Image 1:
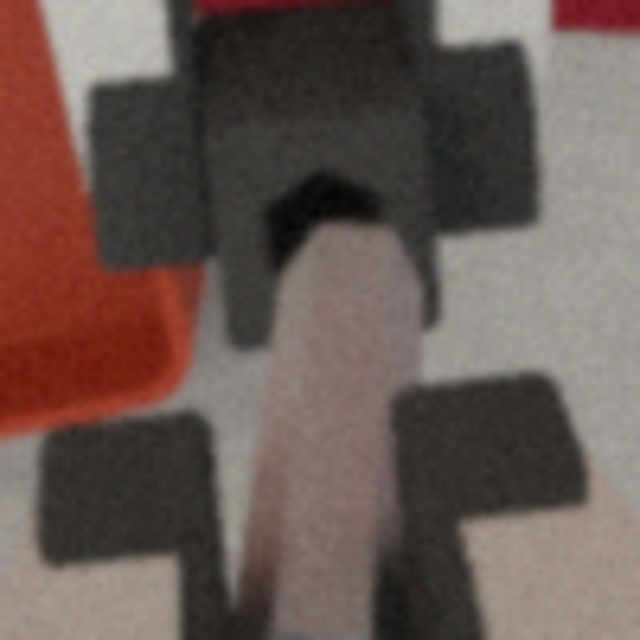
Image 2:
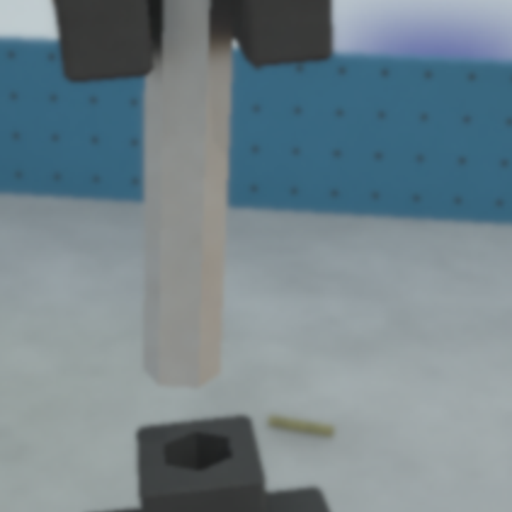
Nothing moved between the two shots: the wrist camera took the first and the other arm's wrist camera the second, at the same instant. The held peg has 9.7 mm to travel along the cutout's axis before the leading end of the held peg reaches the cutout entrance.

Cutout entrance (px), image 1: (326, 233)
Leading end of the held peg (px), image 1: (352, 282)
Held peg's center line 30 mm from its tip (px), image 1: (328, 562)
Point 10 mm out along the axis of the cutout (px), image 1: (338, 303)
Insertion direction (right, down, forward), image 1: [-0.10, -0.25, 0.96]
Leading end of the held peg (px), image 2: (181, 371)
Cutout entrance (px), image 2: (197, 450)
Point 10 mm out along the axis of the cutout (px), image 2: (189, 364)
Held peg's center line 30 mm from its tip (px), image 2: (188, 63)
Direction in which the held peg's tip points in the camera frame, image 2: [-0.04, 0.92, 0.39]
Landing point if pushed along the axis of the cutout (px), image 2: (190, 456)
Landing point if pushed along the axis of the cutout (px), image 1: (339, 216)
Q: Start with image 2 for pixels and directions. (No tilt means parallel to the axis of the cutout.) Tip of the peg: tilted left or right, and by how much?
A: Left by 6°
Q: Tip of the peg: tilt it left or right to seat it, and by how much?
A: Right by 6°
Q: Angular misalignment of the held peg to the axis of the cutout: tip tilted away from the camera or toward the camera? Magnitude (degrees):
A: 0 degrees
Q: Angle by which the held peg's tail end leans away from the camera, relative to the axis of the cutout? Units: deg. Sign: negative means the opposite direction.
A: 0
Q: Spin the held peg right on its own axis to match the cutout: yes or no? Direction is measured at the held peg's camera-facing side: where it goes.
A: No
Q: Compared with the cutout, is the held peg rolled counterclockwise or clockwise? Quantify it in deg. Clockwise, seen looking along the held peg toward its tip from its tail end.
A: Counterclockwise, 22 degrees
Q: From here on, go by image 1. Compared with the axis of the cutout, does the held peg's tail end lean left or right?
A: Left
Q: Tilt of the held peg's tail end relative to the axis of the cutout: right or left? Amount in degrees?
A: Left, 6 degrees
